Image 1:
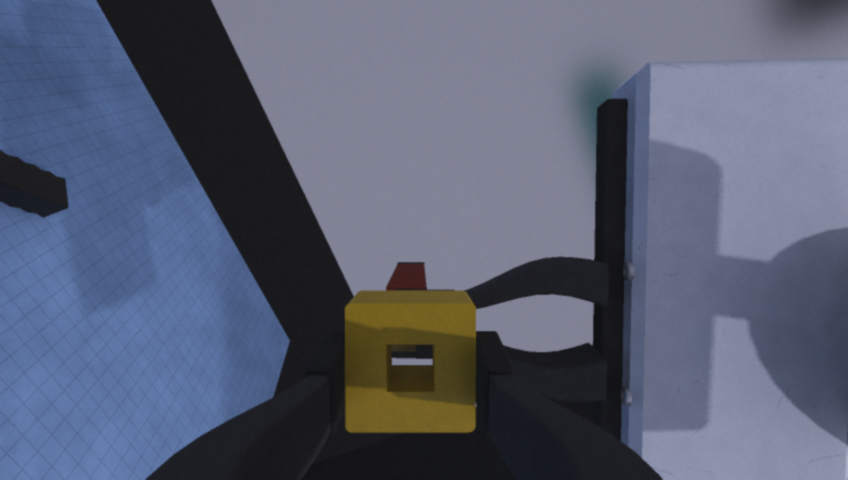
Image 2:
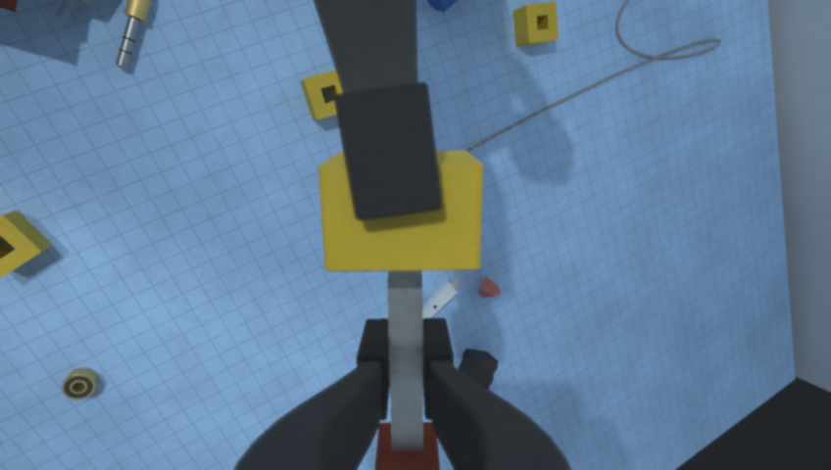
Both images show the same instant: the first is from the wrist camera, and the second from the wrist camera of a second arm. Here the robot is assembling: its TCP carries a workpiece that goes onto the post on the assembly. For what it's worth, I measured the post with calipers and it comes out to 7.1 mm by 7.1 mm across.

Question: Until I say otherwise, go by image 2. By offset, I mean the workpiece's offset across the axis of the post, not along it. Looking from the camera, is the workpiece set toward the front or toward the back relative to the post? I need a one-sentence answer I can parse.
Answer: It is set toward the front.
